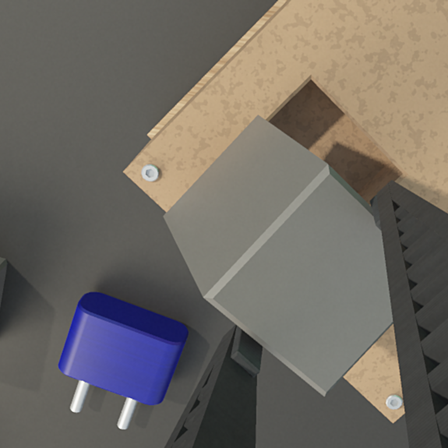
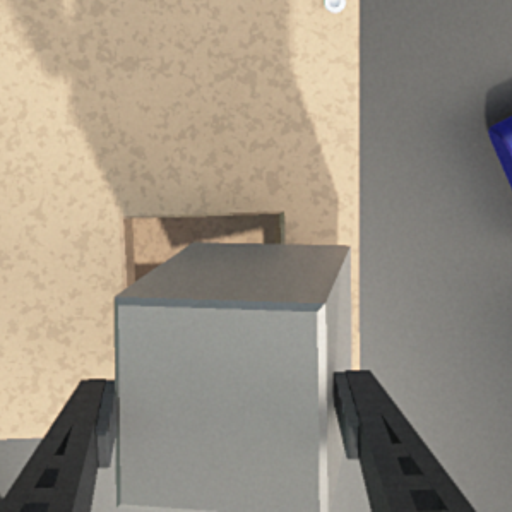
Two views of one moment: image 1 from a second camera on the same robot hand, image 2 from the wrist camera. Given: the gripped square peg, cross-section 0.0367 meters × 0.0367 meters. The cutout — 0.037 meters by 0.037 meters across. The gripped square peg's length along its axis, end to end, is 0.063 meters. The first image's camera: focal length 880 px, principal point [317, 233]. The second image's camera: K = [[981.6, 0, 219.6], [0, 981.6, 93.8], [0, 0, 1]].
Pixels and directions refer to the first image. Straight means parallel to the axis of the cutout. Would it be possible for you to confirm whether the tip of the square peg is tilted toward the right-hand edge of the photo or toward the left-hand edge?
It is tilted toward the left-hand edge.
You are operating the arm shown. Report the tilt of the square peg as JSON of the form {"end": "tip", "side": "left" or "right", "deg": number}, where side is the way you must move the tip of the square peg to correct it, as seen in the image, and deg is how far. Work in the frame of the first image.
{"end": "tip", "side": "right", "deg": 17}
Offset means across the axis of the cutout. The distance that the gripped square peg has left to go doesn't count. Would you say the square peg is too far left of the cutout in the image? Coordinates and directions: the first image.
Yes
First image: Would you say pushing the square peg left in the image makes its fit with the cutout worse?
Yes
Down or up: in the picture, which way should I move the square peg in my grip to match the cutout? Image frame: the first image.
up
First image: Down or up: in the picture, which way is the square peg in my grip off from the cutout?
down
